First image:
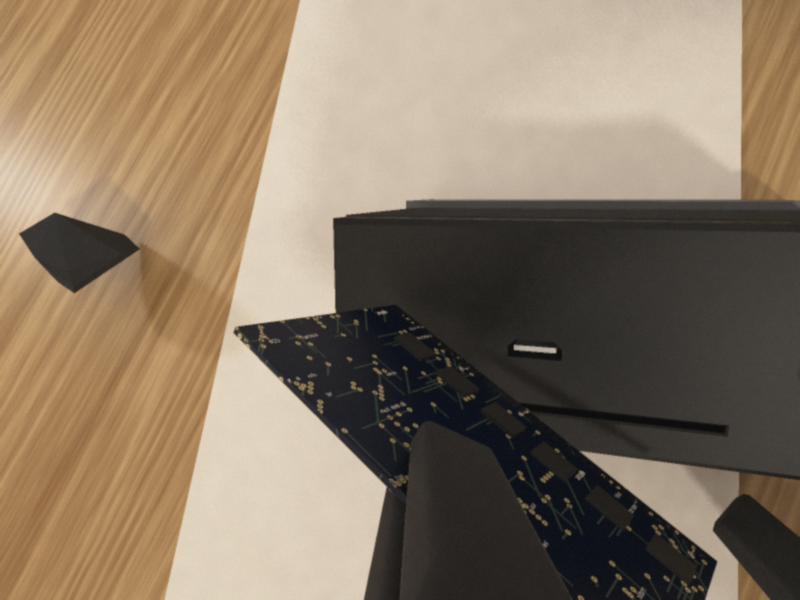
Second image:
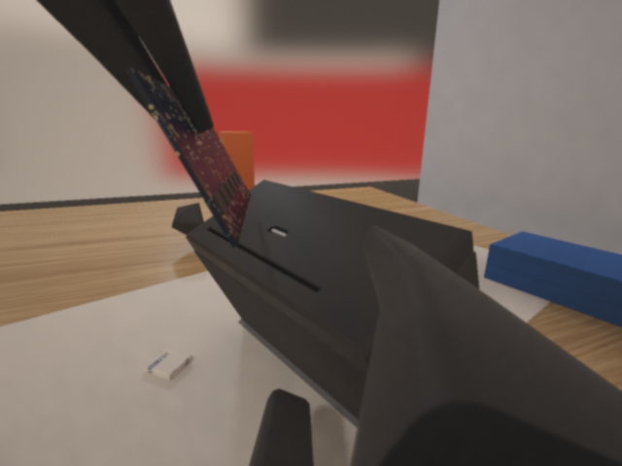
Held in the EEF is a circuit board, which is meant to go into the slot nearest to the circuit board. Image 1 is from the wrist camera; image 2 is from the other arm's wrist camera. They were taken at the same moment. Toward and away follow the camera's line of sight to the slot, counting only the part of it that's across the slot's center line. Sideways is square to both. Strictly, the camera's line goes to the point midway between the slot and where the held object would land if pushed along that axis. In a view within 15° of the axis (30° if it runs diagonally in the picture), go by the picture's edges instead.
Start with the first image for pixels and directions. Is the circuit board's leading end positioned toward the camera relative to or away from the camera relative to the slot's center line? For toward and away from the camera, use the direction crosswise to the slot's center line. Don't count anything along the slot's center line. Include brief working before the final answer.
The first image: leading end at (531,416), slot at (532,408)
The second image: leading end at (244,213), slot at (251,252)
Let g be the gap along the axis, d the offset away from the first image's camera, and s the offset to the right in the first image
s ≈ 0.5 mm
In the first image it looks 1.7 mm out along the axis: 0.36 g + 0.93 d = 1.7
In the second image it looks 16.3 mm out along the axis: 0.85 g - 0.02 d - 0.53 s = 16.3
Solving: g = 19.4 mm, d = -5.7 mm
Answer: toward

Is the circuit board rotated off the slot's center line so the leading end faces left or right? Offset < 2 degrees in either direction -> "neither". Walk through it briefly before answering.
Leading end at (531,416)
50 mm back along its center line: (419,482)
If it were straight, that would be at (494,523)
The difference has a component of 85.2 px left
At about 5.97 px/mm, that's 85.2 / 5.97 = 14.3 mm
Its back end leans asin(14.3 / 50) = 17° that way, so its leading end points right
Answer: right

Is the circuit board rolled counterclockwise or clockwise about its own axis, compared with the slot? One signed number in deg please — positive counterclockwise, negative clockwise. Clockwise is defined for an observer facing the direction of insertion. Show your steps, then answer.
Across its leading end, its midline runs from (401,311) to (704,554)
Matched to the slot, that would run from (382,384) to (744,461)
So it's rolled about 29° clockwise
Answer: -29
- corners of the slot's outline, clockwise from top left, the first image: (378,388), (716,426), (716,433), (378,394)
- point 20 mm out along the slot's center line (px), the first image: (522,436)
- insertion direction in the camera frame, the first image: [0.33, -0.17, 0.93]
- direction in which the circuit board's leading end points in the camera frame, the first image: [0.57, -0.07, 0.82]
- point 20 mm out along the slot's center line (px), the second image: (232,218)
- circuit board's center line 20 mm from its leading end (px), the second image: (221,173)
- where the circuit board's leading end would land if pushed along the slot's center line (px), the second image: (262,246)
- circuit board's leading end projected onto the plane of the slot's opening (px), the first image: (540,391)

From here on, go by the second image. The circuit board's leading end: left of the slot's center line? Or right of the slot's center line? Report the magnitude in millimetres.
5.8 mm right

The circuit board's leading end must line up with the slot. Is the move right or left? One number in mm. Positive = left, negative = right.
5.8
